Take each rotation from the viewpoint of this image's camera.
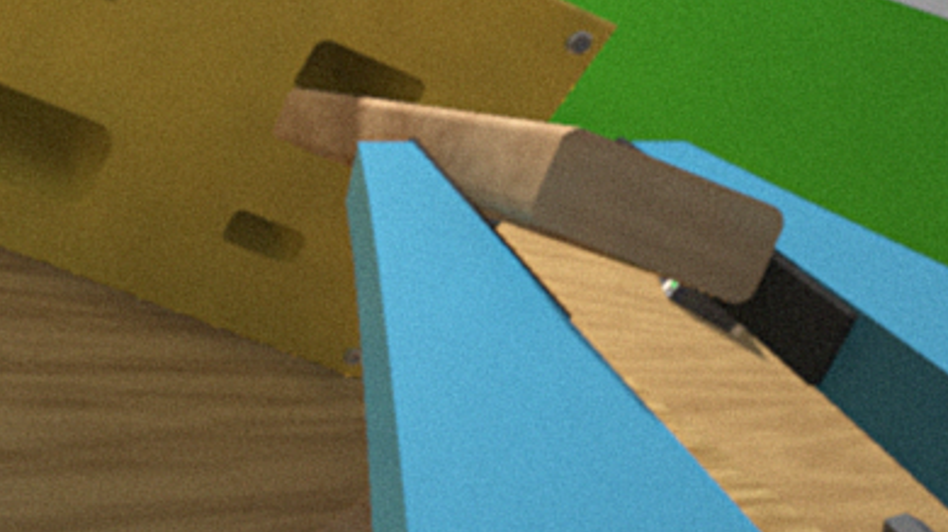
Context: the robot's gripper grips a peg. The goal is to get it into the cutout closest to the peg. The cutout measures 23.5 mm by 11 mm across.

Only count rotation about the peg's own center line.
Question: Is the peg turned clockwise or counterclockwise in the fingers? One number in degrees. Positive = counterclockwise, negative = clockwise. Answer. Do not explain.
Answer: -22
